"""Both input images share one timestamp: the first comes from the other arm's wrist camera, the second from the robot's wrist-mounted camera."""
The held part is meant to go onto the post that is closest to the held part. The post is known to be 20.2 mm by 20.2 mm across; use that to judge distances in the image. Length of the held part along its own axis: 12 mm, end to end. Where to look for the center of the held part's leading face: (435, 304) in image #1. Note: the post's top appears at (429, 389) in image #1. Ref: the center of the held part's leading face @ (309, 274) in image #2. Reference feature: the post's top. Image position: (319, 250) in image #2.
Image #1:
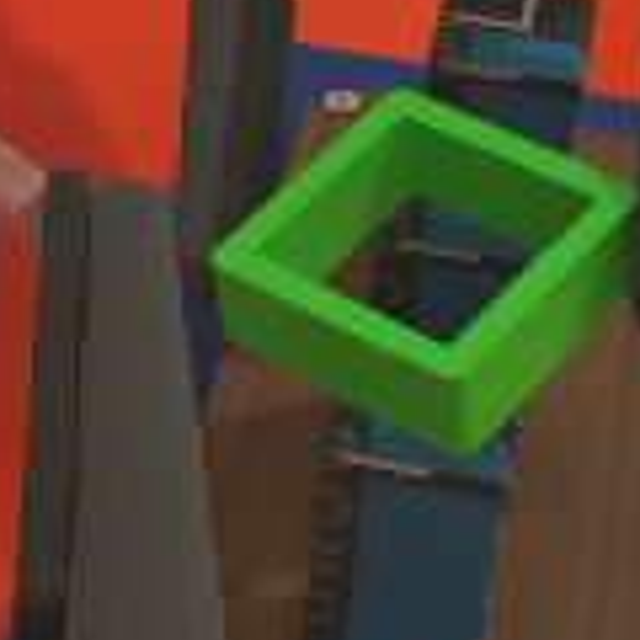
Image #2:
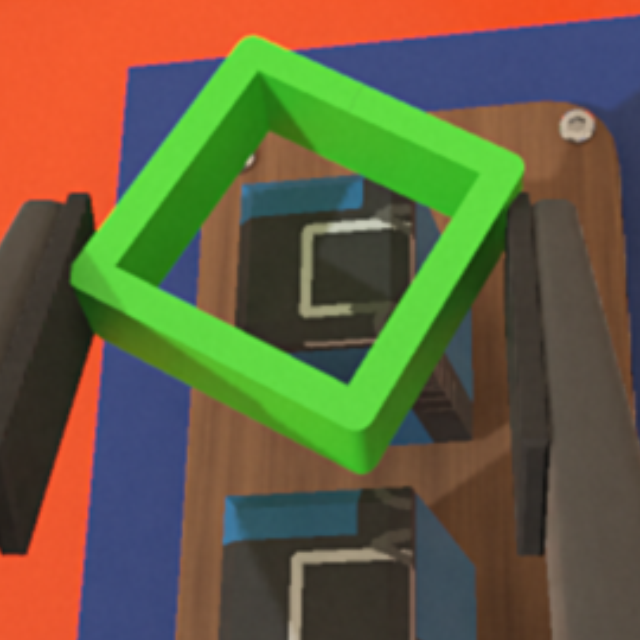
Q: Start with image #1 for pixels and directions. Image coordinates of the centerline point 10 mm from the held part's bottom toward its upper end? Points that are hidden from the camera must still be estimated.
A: (426, 238)

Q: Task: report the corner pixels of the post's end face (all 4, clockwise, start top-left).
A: (369, 328), (512, 354), (492, 453), (343, 425)

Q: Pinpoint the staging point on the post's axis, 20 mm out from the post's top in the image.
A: (448, 250)

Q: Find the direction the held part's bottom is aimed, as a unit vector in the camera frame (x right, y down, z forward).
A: [0.15, 0.73, 0.66]

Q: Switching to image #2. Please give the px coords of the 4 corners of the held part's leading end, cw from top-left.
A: (258, 94), (524, 218), (368, 480), (86, 331)

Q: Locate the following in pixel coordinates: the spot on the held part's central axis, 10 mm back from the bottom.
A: (302, 228)

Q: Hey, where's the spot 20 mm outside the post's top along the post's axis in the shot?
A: (268, 173)

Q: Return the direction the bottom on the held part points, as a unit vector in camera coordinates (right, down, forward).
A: [0.00, 0.49, 0.87]

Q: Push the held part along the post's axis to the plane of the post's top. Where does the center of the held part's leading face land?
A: (326, 298)

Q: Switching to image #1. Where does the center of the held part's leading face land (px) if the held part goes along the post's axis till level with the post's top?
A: (428, 353)

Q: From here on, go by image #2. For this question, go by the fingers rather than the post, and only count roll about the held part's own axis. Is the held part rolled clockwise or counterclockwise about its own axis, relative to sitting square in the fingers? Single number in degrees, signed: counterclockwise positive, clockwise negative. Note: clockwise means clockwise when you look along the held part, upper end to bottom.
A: -29

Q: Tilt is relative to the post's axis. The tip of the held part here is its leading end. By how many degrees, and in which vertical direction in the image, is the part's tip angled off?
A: 5° down

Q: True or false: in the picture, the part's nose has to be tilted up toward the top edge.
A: True

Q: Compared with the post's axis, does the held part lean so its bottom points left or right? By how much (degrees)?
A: 10° left

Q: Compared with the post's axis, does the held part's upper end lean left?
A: No

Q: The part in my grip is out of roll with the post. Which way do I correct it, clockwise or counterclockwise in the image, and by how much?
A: Counterclockwise, by 29°.

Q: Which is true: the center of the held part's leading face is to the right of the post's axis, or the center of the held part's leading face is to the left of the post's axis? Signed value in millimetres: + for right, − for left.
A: 1.0

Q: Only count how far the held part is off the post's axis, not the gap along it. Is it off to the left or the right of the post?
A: right

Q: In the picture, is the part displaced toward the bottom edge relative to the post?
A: Yes
